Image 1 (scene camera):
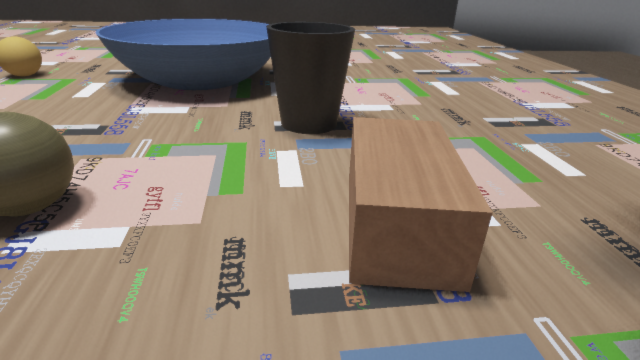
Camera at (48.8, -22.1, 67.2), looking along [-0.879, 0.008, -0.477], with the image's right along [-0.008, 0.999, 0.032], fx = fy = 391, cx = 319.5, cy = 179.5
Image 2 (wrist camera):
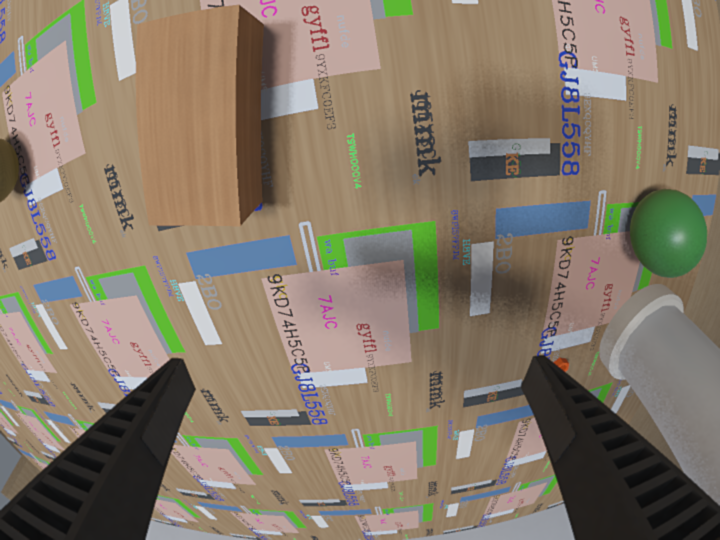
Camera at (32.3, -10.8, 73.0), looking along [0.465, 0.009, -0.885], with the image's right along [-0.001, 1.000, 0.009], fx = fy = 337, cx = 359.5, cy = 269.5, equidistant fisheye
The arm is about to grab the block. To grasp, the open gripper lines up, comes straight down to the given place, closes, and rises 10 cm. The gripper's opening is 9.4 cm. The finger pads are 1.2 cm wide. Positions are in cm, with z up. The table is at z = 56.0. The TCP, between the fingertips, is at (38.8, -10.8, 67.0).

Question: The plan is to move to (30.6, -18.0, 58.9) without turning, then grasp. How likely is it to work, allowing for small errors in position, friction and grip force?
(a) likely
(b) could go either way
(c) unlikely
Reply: a

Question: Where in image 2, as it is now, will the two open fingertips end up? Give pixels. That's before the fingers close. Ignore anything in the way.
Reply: (109, 101) and (295, 66)

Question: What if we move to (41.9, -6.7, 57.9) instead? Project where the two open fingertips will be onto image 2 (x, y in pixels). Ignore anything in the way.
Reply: (345, 297) and (510, 294)

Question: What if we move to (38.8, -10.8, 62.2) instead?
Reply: (237, 287) and (477, 285)

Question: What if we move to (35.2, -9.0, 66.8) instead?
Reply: (219, 252) and (612, 253)

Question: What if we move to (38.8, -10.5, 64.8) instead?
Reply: (221, 329) and (508, 326)
